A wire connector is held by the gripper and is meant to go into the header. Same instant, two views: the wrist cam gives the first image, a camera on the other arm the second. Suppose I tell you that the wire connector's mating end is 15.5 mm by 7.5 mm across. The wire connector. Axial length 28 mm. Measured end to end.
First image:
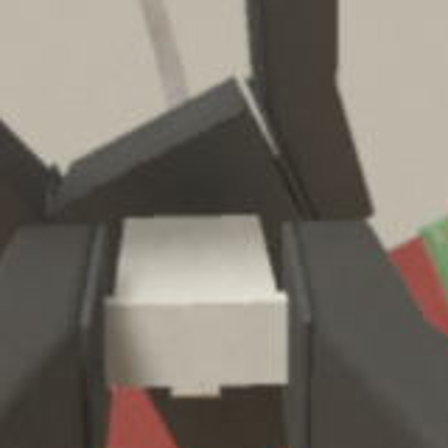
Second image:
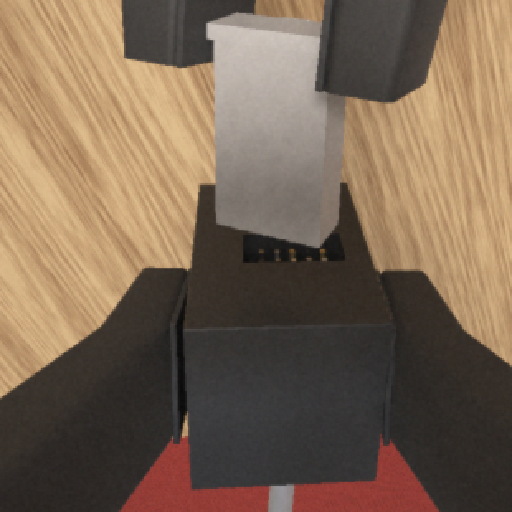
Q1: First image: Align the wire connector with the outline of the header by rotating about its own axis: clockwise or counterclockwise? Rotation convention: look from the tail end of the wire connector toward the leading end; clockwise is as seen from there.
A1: counterclockwise

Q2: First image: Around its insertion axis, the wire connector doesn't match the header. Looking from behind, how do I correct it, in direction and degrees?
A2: Counter-clockwise by 27°

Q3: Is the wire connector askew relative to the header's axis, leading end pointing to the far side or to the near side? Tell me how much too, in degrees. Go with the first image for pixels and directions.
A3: near side, 2 deg

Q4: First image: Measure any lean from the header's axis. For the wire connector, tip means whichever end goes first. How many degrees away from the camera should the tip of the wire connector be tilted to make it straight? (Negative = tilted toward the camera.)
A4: 2°

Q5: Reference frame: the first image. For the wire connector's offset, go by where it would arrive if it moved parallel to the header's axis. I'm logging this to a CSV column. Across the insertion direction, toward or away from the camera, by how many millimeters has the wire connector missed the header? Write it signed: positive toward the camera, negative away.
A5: 9.8

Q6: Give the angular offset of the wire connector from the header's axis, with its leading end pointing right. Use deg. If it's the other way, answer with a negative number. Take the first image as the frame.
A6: -1
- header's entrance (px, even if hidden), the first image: (203, 300)
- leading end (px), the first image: (192, 247)
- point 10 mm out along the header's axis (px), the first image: (204, 328)
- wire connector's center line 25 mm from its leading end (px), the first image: (195, 329)
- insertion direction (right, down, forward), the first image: [-0.03, -0.07, 1.00]
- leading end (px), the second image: (277, 225)
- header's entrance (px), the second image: (293, 247)
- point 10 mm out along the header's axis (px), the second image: (295, 192)
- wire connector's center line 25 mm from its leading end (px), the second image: (282, 52)
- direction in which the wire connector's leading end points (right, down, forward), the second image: [-0.04, 0.92, 0.38]
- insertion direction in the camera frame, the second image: [-0.03, 0.91, 0.41]
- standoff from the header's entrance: 9.8 mm
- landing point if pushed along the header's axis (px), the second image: (275, 282)
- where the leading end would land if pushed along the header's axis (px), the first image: (191, 225)

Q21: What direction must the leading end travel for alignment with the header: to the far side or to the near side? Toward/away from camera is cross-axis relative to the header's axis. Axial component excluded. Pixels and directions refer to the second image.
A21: far side

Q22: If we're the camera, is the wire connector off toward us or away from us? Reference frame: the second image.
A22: toward us
